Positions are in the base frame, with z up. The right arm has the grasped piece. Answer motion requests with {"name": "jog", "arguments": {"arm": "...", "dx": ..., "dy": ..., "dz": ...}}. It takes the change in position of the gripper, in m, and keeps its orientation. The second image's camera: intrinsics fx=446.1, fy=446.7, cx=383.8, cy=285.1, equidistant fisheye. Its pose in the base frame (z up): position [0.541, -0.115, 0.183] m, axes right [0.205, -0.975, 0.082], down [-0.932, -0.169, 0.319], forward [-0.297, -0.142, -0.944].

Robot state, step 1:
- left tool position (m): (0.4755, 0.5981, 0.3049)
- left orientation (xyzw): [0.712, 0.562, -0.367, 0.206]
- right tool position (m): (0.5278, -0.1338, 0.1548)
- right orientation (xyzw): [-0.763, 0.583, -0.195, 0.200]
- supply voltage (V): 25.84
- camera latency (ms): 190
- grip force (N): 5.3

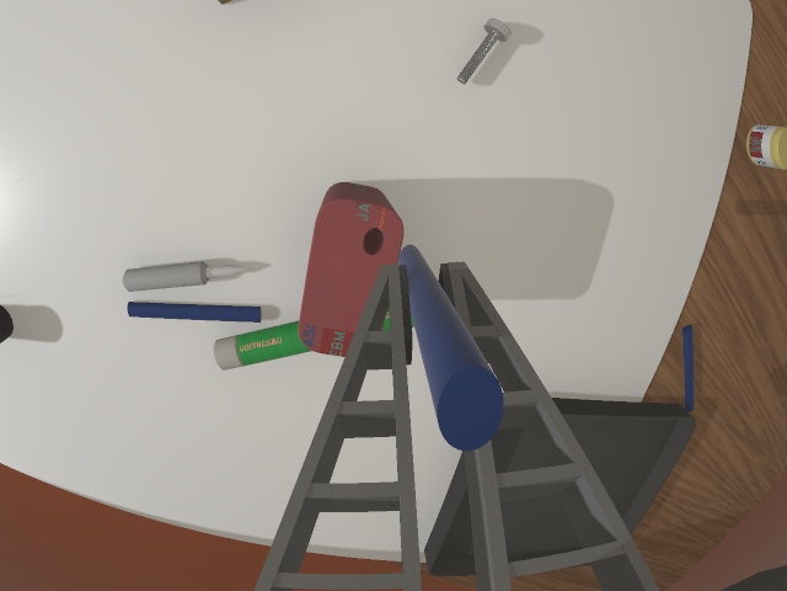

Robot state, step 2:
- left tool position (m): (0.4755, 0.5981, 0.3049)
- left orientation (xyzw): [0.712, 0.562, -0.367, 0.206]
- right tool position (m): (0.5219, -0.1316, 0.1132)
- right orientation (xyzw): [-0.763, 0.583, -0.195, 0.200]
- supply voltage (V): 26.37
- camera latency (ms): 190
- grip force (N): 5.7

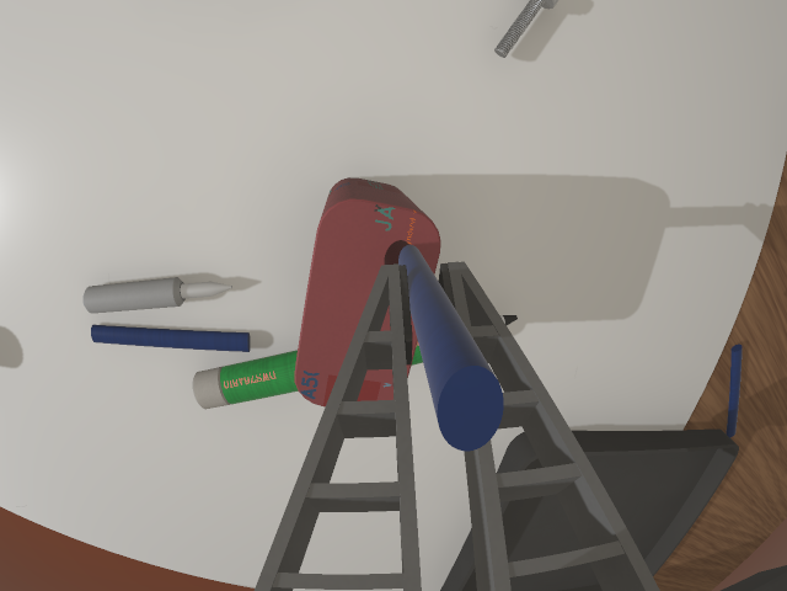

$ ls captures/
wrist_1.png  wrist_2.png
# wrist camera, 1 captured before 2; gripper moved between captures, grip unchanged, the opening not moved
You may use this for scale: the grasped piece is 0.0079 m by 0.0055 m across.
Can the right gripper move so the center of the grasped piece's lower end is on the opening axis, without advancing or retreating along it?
{"name": "jog", "arguments": {"arm": "right", "dx": -0.0001, "dy": 0.0027, "dz": 0.0000}}
